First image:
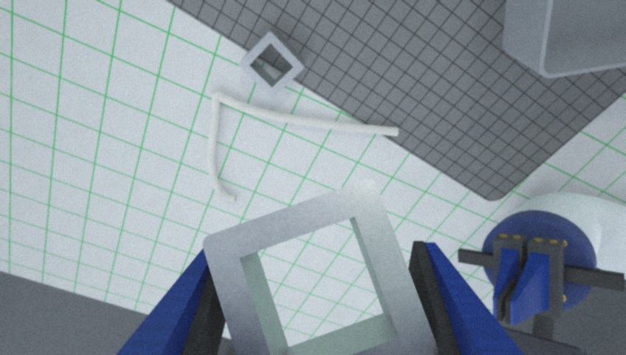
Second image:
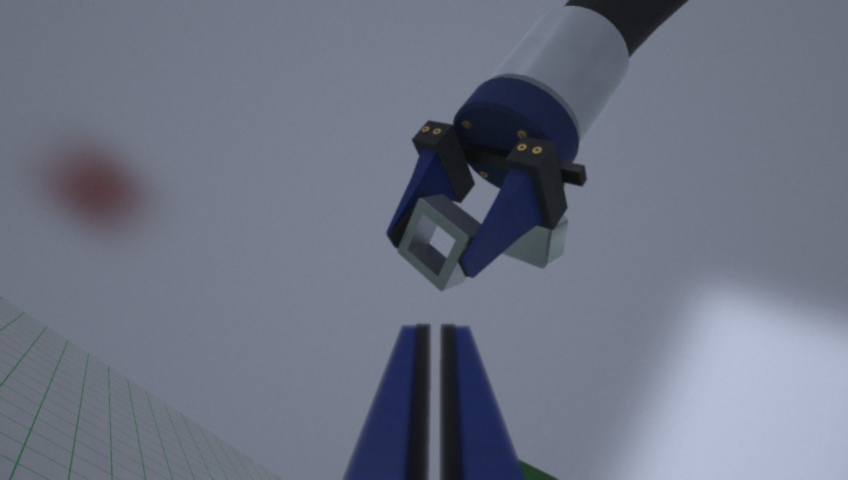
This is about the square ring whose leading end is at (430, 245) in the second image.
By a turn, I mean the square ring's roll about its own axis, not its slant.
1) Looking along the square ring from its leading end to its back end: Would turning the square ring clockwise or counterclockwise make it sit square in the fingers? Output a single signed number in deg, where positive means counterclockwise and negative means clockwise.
20.1
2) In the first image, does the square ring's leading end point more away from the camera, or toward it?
Away
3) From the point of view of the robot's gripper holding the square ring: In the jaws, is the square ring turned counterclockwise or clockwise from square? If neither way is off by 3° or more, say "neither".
Counterclockwise
